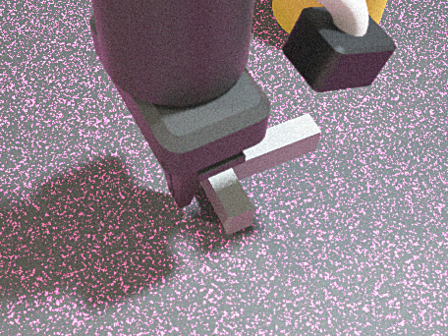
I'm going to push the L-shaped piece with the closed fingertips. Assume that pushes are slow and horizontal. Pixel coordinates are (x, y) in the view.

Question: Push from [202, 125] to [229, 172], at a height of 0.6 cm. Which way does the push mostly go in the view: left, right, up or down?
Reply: down

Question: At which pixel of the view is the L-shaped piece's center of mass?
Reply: [250, 165]

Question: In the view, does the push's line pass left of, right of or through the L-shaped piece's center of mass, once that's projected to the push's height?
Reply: Left of it

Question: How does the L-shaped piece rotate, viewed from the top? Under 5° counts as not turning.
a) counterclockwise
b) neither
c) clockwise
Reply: a
